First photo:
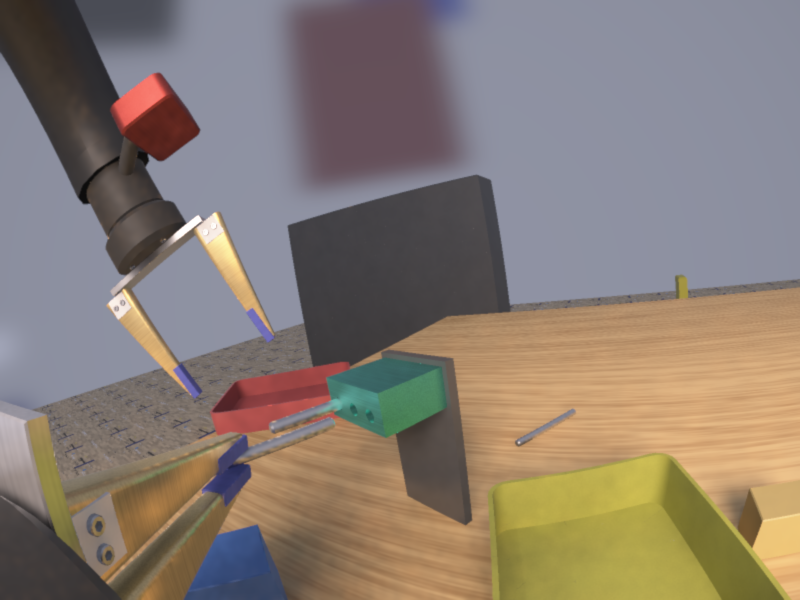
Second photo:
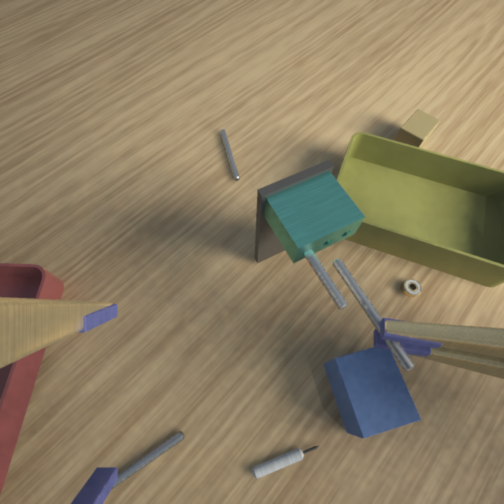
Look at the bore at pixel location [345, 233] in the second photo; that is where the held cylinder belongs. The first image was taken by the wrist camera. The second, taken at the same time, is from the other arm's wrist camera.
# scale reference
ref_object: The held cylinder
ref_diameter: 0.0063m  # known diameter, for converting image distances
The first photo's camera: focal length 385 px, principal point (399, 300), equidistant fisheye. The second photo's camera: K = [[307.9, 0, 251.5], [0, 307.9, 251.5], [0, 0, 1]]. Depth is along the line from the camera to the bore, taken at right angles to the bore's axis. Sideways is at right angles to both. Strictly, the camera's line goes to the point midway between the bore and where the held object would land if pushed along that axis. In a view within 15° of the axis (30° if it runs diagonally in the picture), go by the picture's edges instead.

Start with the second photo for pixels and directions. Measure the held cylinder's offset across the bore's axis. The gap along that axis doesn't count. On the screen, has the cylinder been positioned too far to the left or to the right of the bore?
It has been positioned too far to the left.
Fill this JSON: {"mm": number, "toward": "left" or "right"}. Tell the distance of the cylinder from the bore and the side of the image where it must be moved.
{"mm": 15, "toward": "right"}
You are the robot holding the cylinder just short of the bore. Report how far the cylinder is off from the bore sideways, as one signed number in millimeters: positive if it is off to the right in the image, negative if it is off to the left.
-15 mm
